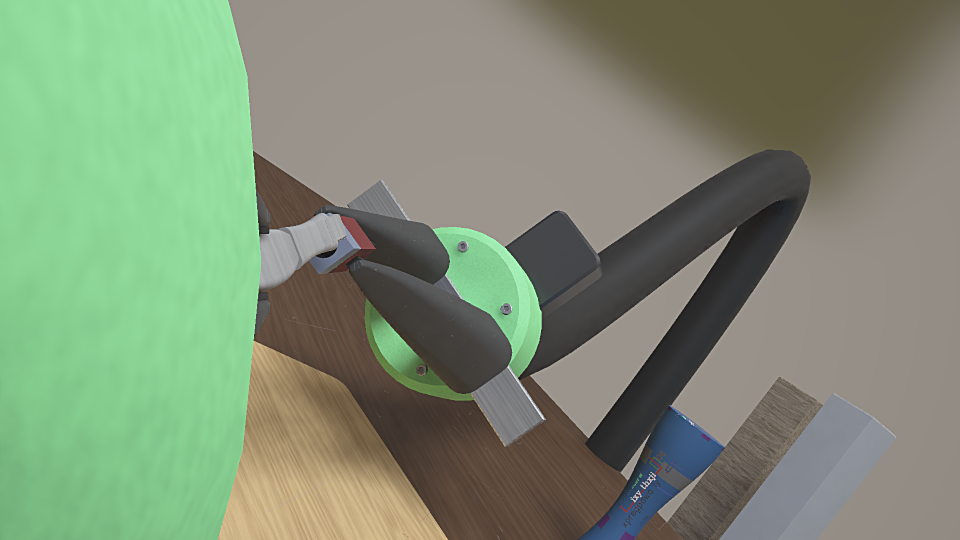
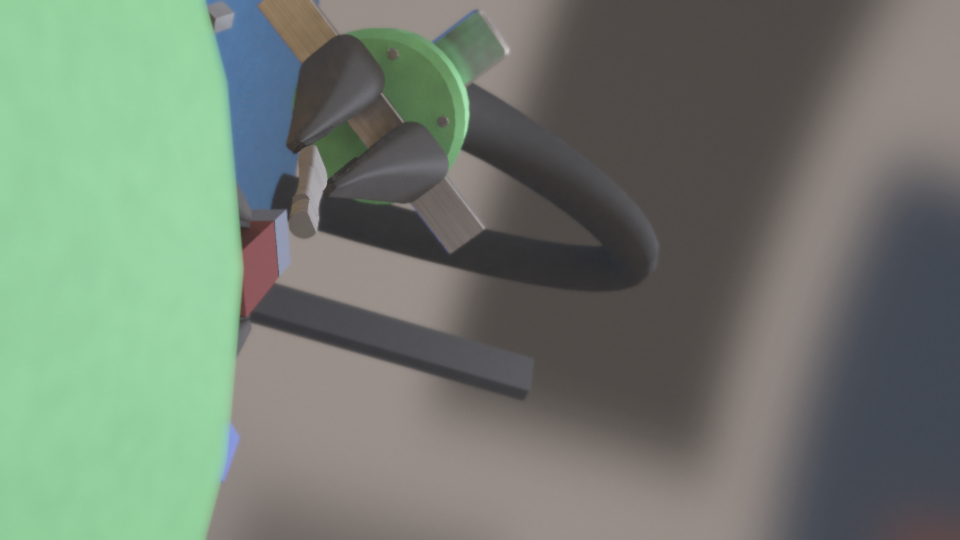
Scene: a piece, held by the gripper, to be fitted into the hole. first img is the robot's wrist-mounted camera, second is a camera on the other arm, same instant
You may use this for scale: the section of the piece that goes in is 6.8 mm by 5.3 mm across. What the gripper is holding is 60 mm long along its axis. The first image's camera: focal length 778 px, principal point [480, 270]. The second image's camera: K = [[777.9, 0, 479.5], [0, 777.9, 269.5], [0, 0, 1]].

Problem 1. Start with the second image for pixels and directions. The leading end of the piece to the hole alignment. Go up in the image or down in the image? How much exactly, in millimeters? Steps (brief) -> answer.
Leading end at [304, 225], hole at [260, 236]
Gap along the axis ≈ 9.5 mm
Pushed straight in, it lands at [294, 236]
Its miss has a component of 0.4 px up in the image
Scale that way ≈ 4.62 px/mm
Offset = 0.4 / 4.62 = 0.1 mm
Answer: 0.1 mm down
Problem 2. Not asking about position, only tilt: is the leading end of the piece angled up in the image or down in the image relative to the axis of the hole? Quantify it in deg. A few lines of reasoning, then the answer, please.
Leading end at [304, 225]
50 mm back along its center line: [313, 166]
If it were straight, that would be at [342, 182]
The difference has a component of 16.6 px up in the image
At about 3.52 px/mm, that's 16.6 / 3.52 = 4.7 mm
Its rear end leans asin(4.7 / 50) = 5° that way, so its leading end points down in the image
Answer: 5° down
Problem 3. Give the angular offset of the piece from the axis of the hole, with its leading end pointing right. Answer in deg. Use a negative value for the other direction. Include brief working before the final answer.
Leading end at [304, 225]
50 mm back along its center line: [313, 166]
If it were straight, that would be at [342, 182]
The difference has a component of 27.4 px left
At about 3.55 px/mm, that's 27.4 / 3.55 = 7.7 mm
Its rear end leans asin(7.7 / 50) = 9° that way, so its leading end points right
Answer: +9
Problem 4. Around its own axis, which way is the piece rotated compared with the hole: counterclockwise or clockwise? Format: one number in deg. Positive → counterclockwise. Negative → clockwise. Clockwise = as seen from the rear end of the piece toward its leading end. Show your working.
Across its leading end, its midline runs from [292, 228] to [315, 221]
Matched to the hole, that would run from [291, 225] to [316, 224]
So it's rolled about 17° clockwise
Answer: -17
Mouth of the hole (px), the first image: [323, 243]
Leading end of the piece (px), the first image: [336, 227]
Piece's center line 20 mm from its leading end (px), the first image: [310, 239]
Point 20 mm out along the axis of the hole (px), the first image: [302, 242]
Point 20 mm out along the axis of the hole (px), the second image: [283, 214]
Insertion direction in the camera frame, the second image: [0.00, 0.30, -0.96]
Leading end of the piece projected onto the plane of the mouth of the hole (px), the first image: [344, 228]
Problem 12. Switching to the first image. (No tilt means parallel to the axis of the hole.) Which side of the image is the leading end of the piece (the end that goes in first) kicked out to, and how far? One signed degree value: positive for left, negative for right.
-4°
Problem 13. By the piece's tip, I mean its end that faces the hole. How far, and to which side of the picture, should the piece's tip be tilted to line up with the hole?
4° to the left
